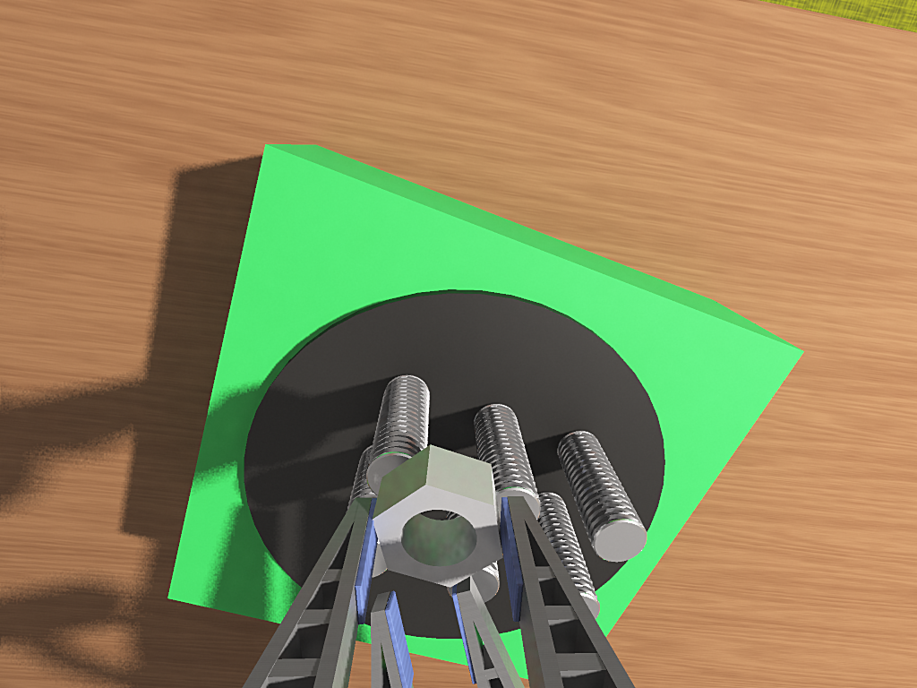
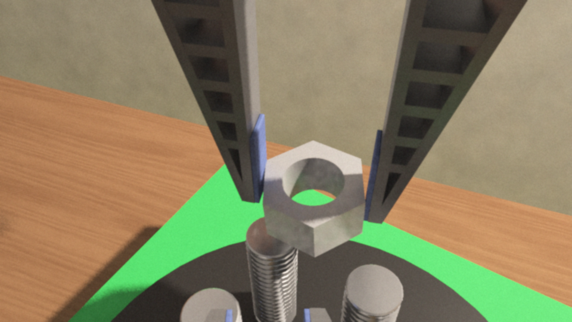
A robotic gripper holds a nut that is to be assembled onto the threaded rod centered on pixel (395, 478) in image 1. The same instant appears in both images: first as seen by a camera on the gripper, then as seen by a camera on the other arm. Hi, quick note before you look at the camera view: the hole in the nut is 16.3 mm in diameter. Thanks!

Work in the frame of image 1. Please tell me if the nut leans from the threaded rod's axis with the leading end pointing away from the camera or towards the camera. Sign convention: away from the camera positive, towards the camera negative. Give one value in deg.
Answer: -2
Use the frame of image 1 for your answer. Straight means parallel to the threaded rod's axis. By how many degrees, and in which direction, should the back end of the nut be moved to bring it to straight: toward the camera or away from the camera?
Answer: 2°, toward the camera
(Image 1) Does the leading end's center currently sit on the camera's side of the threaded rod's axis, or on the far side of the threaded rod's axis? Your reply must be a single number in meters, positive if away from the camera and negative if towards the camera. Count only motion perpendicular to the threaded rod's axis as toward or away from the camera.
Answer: -0.004
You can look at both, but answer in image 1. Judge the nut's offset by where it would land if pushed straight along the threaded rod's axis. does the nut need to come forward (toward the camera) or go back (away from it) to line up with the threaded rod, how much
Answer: back, 4 mm
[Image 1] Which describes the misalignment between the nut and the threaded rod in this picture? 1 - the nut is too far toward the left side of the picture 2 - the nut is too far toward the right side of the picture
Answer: 2
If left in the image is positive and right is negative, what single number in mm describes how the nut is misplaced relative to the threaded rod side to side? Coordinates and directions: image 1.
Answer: -12 mm
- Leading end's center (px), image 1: (441,494)
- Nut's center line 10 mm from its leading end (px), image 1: (439,526)
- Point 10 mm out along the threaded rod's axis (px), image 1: (392,505)
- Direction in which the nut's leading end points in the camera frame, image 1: [0.01, -0.41, 0.91]
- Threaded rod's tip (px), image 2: (271,235)
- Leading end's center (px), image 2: (314,212)
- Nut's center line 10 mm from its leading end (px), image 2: (313,189)
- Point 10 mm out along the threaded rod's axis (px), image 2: (270,214)
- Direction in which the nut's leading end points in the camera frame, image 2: [0.06, 0.68, 0.73]
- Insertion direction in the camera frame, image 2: [0.01, 0.70, 0.71]
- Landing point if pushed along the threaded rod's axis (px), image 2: (313,233)
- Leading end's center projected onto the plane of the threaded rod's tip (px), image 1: (441,468)
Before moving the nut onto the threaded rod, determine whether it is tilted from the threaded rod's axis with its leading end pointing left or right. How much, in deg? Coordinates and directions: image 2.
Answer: Right, 3°
